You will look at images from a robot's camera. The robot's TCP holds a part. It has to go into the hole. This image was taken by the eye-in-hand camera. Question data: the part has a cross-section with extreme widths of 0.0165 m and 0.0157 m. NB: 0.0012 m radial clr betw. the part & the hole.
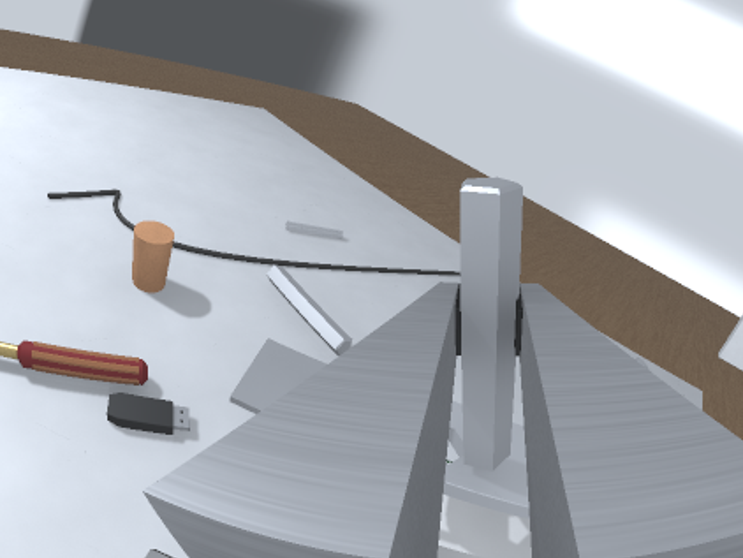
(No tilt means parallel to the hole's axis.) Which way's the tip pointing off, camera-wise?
Away from the camera.
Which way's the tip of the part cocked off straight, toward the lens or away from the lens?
Away
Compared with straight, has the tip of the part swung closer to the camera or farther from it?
farther
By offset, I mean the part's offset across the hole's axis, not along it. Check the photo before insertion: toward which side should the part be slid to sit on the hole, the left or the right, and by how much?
The left, 15 mm
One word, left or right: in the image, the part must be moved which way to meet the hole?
left
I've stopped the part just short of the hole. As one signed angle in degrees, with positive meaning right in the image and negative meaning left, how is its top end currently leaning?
-22°
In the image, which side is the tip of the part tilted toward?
Right
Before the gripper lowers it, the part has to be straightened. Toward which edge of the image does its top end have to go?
Right
